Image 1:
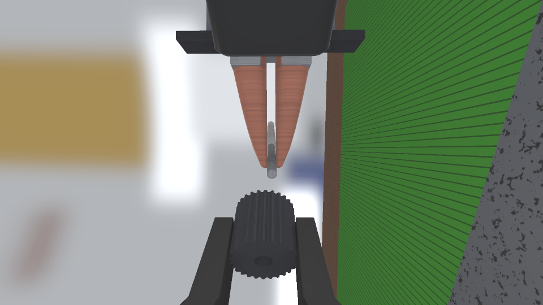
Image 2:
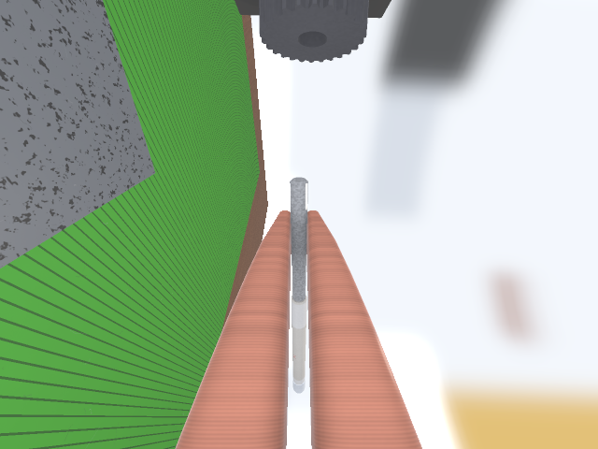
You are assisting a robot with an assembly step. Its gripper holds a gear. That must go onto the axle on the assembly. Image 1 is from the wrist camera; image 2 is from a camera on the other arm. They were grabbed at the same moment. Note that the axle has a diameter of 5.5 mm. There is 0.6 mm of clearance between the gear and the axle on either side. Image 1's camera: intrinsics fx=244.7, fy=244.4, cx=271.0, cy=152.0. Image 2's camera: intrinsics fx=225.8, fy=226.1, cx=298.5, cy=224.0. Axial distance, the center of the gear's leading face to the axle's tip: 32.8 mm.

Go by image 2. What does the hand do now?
Swing the gear's rear end 17.4 degrees closer to the camera, pivoting on its leading end. Move the gear 3.0 mm left and 2.0 mm closer to the camera. Then push it straight on.
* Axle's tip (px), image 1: (271, 174)
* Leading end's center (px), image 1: (265, 210)
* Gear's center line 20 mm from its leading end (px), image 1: (263, 254)
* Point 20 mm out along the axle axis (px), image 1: (272, 191)
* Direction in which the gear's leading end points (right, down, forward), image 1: [0.01, -0.58, 0.81]
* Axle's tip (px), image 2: (298, 179)
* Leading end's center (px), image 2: (312, 39)
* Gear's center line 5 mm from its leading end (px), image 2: (313, 13)
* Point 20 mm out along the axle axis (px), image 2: (298, 103)
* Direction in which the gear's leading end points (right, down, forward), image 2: [-0.02, 0.97, 0.25]
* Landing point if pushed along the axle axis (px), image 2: (309, 177)
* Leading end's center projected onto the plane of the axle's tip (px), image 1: (266, 178)
